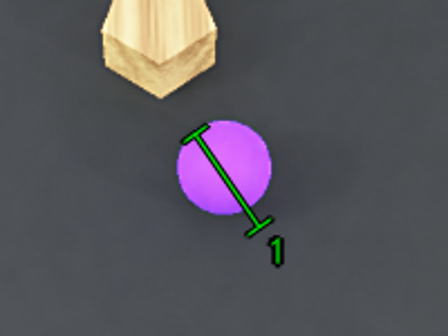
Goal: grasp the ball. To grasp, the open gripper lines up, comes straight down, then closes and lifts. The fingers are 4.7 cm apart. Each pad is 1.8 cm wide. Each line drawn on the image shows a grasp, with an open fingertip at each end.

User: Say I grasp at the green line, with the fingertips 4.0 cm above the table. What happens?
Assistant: The fingers miss it, and close on air.
